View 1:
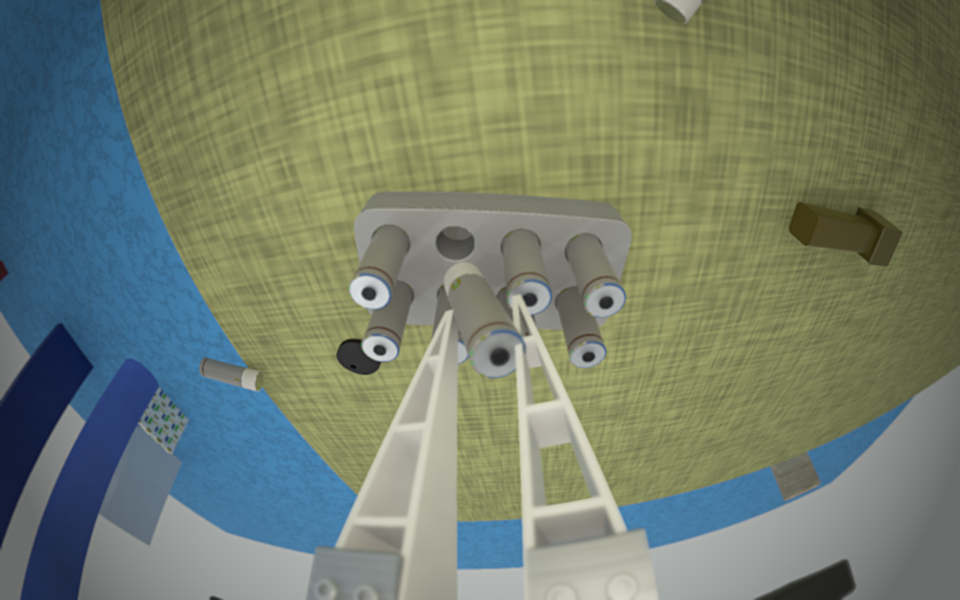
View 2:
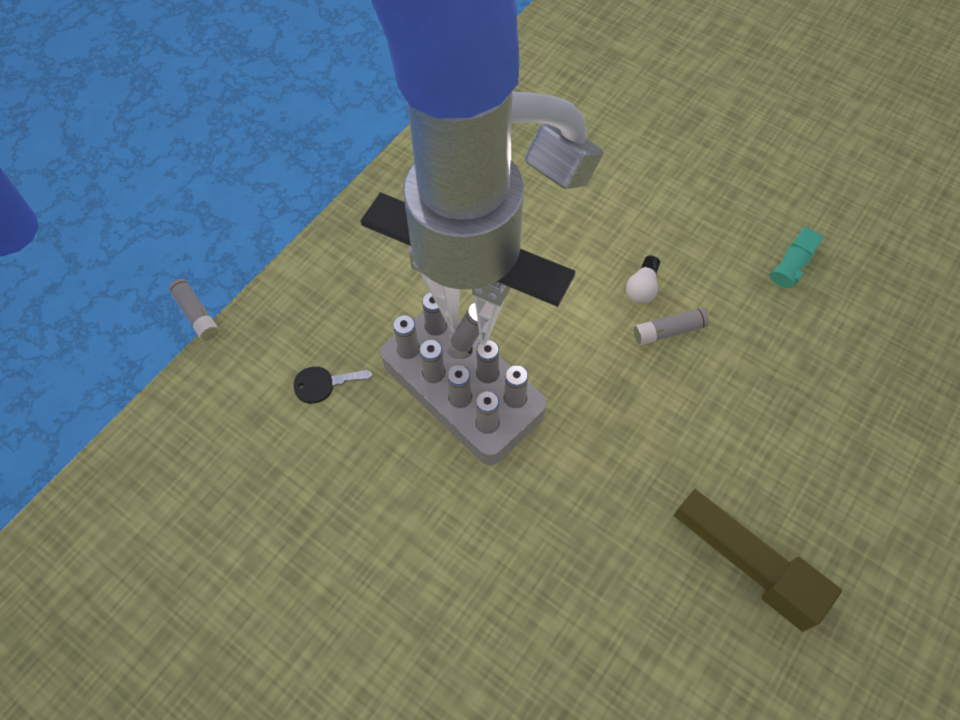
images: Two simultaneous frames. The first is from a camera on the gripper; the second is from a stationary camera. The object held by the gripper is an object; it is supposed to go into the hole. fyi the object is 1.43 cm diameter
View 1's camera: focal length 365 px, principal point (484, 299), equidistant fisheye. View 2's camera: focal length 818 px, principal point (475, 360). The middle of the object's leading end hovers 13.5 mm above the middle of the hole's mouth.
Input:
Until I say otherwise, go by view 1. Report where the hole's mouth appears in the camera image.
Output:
(455, 244)
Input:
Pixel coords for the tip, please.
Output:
(463, 280)
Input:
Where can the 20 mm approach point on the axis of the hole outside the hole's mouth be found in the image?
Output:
(451, 273)
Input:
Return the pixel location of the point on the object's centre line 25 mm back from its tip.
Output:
(477, 310)
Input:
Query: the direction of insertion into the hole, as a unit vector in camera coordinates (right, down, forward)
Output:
[0.00, -0.61, 0.79]
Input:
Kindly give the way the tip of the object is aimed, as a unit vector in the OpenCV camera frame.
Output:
[-0.23, -0.41, 0.88]
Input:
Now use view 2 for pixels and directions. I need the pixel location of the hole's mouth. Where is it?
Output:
(461, 348)
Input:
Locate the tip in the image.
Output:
(456, 349)
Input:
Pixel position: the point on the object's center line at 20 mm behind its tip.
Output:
(465, 335)
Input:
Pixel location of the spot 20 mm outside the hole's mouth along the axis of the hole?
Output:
(460, 334)
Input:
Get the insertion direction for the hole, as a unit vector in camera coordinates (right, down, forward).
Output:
[0.02, 0.46, 0.89]
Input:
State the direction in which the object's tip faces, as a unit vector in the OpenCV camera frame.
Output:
[-0.30, 0.44, 0.85]
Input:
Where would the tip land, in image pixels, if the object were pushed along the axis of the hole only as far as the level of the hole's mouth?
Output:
(457, 359)
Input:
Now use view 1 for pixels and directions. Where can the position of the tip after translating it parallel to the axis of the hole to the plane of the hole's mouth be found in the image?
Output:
(464, 261)
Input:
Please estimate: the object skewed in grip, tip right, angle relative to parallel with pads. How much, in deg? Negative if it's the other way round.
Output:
-16
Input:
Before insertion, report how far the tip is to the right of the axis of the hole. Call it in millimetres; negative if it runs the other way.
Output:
4.4
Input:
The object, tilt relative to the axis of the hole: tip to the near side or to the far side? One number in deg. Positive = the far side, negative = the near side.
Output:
14
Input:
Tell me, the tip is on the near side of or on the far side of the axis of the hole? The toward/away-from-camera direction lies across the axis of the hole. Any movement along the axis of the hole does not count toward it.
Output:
far side
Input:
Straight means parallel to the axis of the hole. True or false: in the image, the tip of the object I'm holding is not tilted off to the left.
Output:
False
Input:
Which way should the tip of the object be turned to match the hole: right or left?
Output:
Right
